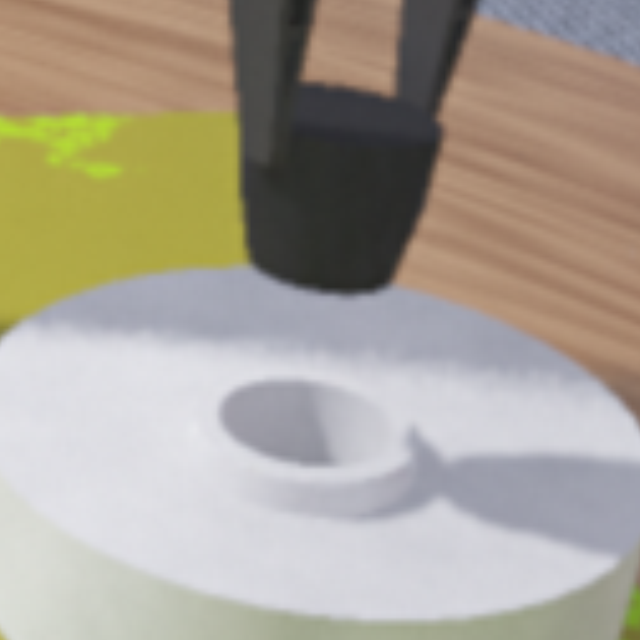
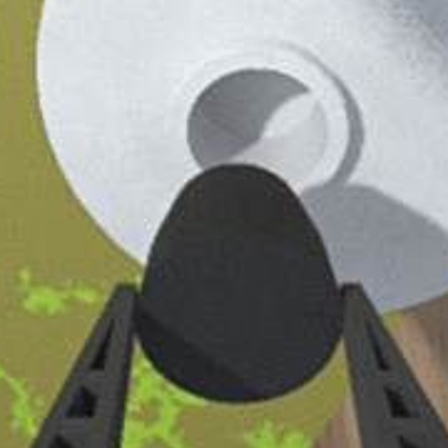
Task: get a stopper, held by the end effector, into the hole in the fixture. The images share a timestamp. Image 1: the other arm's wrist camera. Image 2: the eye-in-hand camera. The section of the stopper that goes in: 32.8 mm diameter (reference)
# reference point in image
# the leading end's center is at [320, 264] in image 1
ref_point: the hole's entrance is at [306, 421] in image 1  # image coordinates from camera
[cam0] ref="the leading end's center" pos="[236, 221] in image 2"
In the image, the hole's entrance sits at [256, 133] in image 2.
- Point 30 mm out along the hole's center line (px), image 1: [325, 277]
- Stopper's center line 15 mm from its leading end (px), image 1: [332, 185]
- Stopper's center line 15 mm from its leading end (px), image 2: [237, 269]
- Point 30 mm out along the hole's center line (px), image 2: [256, 203]
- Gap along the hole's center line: 34.1 mm
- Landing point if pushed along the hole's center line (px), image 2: [240, 139]
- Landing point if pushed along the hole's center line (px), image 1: [298, 430]
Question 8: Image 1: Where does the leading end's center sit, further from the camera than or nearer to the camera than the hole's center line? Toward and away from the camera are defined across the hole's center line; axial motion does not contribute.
Nearer
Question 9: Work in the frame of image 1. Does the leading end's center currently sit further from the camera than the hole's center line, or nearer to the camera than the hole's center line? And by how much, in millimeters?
4.0 mm nearer
